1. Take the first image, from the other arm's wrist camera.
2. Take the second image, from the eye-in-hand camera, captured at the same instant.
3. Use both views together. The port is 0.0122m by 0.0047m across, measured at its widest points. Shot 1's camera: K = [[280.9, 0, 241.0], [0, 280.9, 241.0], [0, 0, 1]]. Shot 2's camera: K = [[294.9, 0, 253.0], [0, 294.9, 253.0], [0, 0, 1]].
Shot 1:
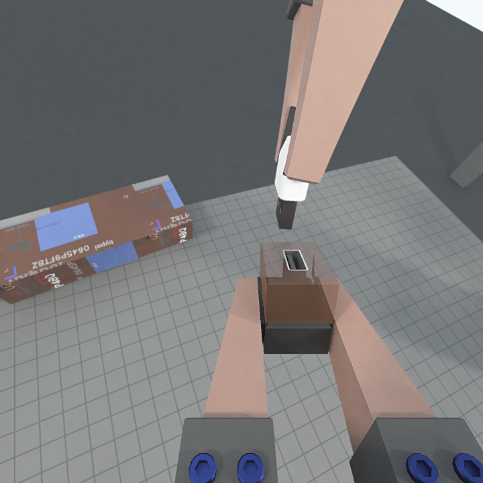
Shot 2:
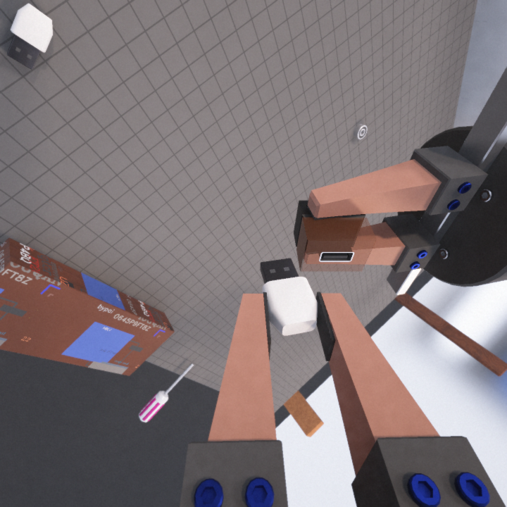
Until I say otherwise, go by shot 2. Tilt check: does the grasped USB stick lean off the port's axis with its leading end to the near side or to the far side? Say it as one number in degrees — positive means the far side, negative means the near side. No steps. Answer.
+2

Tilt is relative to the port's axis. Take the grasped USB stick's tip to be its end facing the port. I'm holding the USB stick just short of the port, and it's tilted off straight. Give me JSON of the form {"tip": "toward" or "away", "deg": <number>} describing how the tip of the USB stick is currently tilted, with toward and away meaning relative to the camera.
{"tip": "away", "deg": 2}

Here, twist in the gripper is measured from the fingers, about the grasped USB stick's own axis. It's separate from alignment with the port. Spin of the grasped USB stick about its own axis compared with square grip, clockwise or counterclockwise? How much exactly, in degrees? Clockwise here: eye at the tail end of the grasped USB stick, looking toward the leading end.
counterclockwise, 1 degree

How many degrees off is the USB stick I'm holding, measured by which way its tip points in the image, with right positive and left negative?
-11°

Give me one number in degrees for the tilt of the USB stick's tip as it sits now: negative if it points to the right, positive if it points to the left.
+11°

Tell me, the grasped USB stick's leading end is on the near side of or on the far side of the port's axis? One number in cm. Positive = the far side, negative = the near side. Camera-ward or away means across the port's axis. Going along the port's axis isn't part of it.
-0.6

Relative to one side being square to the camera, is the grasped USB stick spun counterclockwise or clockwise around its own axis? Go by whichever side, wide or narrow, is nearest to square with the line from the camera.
clockwise
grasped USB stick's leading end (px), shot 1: (283,221)
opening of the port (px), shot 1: (294,259)
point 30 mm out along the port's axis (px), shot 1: (303,155)
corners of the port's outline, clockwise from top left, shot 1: (283,250), (298,250), (306,269), (289,269)
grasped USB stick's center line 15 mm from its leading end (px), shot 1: (290,183)
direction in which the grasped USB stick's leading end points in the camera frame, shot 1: [-0.08, 0.82, 0.56]
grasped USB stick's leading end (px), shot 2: (275,263)
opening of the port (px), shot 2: (336,256)
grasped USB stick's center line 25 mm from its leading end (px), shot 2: (295,316)
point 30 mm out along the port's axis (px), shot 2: (356,324)
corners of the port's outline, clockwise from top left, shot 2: (322,252), (353,252), (350,260), (319,260)
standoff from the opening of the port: 0.3 cm
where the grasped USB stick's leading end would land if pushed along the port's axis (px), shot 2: (274,257)
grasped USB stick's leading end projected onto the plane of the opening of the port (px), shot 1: (282,229)

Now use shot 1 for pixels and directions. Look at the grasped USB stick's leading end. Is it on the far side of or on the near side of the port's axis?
far side

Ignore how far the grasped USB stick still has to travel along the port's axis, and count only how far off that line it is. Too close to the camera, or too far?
Too far.
